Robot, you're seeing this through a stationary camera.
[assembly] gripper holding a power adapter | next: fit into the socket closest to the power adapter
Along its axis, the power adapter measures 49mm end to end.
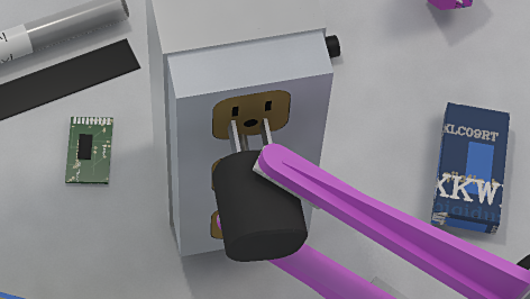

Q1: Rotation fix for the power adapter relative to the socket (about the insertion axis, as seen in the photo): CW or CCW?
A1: CCW
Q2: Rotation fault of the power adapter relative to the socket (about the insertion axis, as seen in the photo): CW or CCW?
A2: CW
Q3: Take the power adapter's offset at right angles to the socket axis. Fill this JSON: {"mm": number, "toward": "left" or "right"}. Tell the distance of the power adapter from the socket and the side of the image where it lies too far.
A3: {"mm": 3.9, "toward": "left"}
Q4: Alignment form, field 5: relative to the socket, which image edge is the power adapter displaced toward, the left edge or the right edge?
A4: Left edge
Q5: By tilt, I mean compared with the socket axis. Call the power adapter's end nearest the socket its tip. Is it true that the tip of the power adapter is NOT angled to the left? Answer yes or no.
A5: yes
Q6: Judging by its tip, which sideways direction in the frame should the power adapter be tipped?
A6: Left
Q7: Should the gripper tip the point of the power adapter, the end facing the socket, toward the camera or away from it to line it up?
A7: Away from it
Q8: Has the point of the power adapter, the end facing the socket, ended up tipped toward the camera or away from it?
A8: Toward the camera
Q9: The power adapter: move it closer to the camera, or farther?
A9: Closer
